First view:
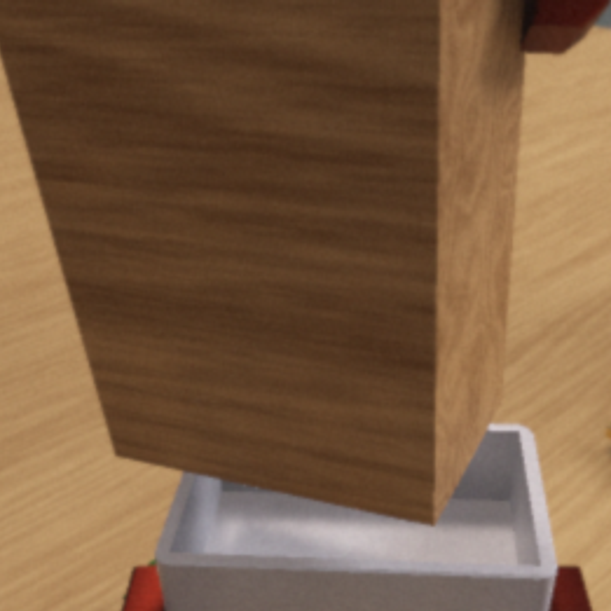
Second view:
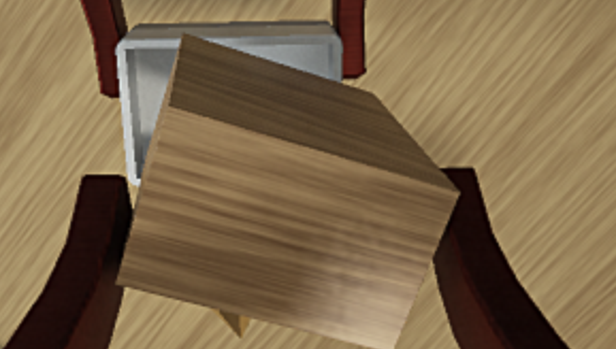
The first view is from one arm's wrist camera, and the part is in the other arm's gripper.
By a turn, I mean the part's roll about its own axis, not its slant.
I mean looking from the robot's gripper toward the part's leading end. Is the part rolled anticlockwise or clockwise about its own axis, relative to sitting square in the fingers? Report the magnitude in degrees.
Clockwise, 20°
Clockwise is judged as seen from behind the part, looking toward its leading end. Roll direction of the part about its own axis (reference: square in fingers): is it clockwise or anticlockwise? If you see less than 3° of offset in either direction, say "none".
Clockwise
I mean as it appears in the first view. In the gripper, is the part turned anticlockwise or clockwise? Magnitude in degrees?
Clockwise, 20°
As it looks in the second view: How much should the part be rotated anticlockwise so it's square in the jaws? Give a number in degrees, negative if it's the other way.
20
